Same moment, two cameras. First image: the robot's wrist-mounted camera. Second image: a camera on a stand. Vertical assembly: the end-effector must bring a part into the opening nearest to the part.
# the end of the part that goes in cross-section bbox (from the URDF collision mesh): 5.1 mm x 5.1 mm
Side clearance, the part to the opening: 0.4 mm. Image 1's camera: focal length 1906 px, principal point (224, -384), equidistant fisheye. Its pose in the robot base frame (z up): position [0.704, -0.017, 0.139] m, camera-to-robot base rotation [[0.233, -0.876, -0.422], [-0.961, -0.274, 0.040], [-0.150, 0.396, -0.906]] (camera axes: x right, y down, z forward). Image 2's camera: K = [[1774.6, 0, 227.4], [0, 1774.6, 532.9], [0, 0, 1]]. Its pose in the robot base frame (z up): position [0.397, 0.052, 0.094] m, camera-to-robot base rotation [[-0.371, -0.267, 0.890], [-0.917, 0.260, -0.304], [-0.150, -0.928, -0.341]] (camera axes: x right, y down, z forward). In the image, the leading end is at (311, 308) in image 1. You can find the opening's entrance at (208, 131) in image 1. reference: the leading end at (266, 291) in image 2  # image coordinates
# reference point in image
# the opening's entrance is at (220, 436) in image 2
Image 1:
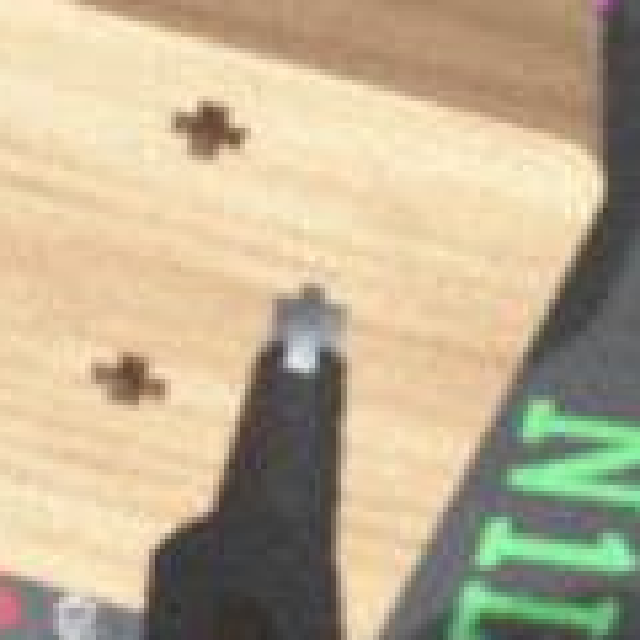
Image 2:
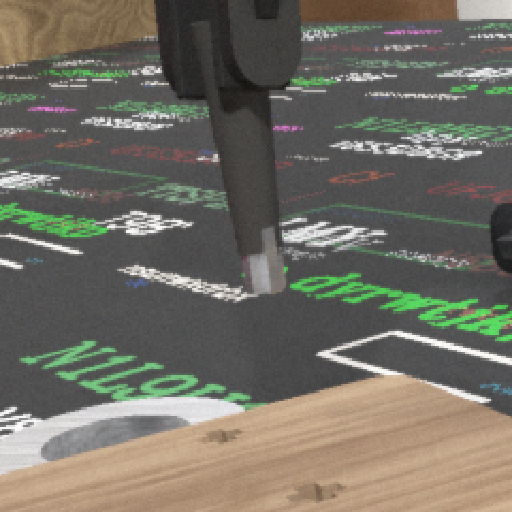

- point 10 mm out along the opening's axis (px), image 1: (186, 215)
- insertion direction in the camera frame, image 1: [0.15, -0.40, 0.91]
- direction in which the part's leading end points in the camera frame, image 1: [0.15, -0.40, 0.91]
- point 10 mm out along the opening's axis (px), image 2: (208, 363)
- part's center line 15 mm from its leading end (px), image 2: (249, 176)
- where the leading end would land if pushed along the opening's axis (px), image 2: (284, 416)
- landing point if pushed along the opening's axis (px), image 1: (336, 153)

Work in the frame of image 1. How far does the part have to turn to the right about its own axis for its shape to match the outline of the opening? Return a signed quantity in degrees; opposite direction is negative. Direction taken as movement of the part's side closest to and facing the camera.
10

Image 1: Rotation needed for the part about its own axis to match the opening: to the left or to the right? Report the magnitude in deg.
10° right

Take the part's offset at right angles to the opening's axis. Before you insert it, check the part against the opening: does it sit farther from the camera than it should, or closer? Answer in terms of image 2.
Farther

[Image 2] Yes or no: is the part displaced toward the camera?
No
